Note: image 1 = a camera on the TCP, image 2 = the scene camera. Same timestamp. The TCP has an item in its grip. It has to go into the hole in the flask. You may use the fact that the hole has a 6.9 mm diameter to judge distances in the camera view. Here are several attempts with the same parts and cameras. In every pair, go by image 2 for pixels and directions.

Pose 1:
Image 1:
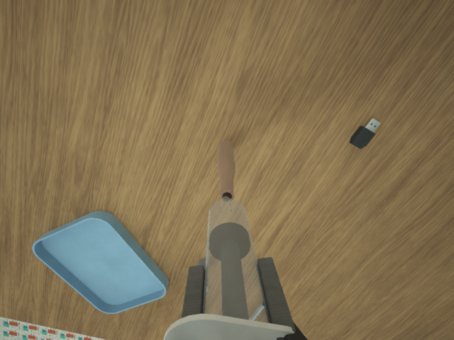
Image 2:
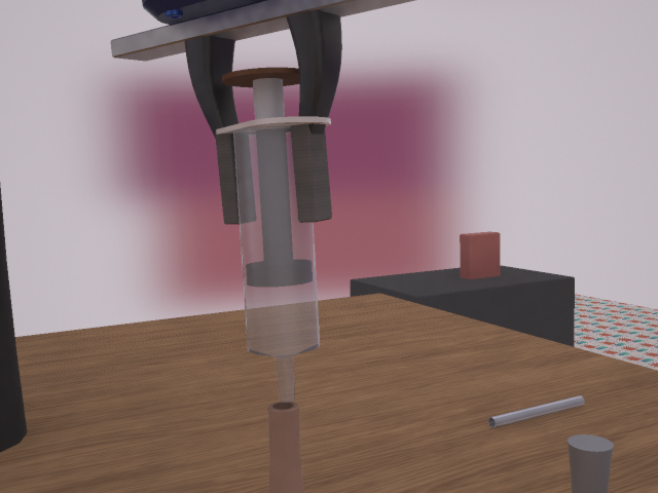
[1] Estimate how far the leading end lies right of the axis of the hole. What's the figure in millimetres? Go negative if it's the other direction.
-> 1
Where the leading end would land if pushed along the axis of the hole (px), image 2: [287, 405]
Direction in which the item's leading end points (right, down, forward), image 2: [0.05, 0.99, 0.09]

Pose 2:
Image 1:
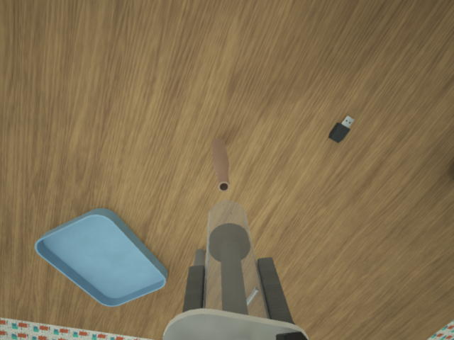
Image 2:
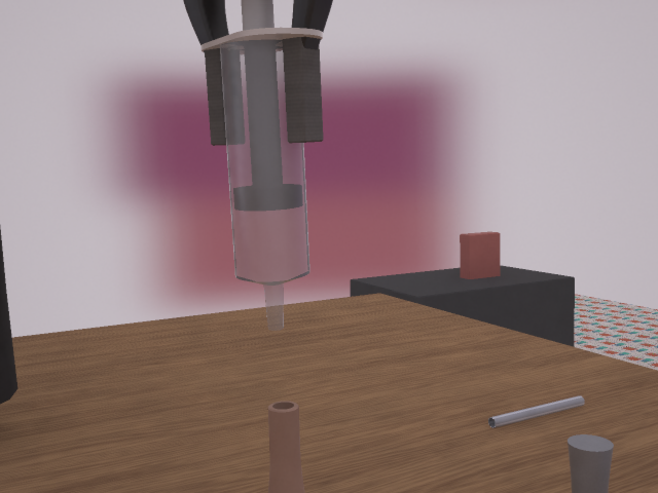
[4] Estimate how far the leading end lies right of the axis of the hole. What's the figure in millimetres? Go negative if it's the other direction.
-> -1
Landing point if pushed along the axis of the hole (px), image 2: [278, 407]
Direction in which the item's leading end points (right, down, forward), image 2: [0.04, 0.98, 0.17]

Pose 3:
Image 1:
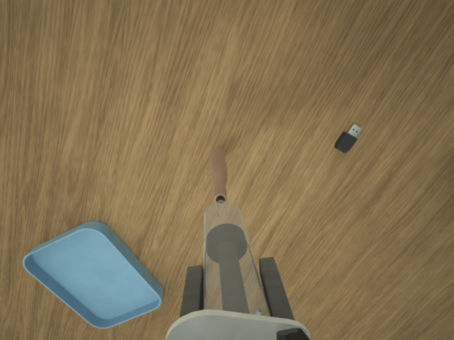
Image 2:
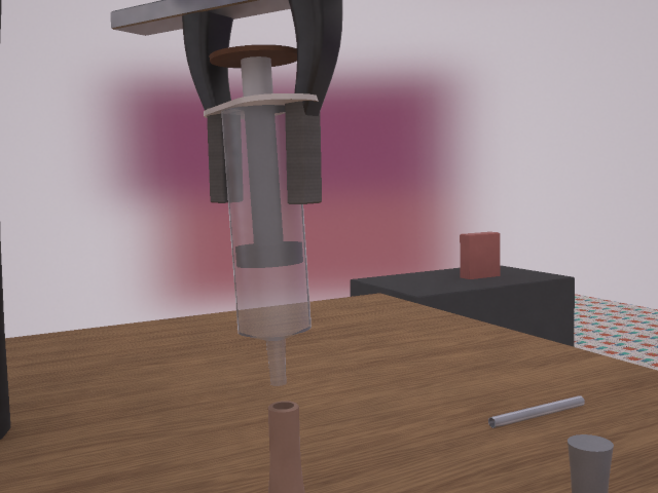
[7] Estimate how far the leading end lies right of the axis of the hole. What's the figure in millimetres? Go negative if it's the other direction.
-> -1
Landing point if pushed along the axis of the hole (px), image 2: [279, 407]
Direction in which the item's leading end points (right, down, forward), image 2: [0.06, 0.99, 0.08]
